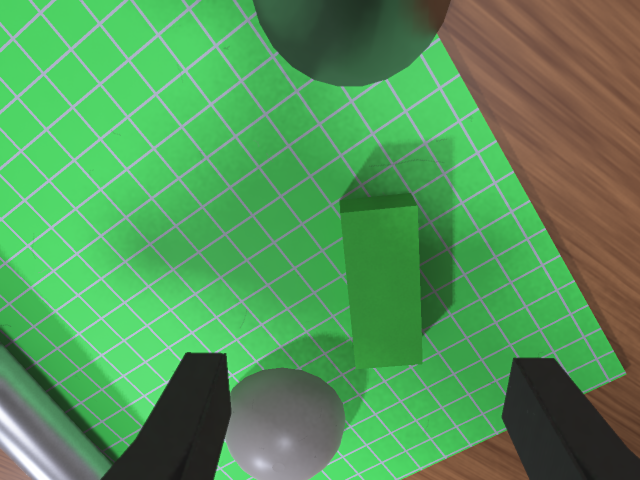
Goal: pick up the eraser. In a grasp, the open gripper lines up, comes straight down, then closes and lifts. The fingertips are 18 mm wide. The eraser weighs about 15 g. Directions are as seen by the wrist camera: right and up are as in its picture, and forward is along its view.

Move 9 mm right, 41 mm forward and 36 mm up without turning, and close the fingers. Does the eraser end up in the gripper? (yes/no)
yes
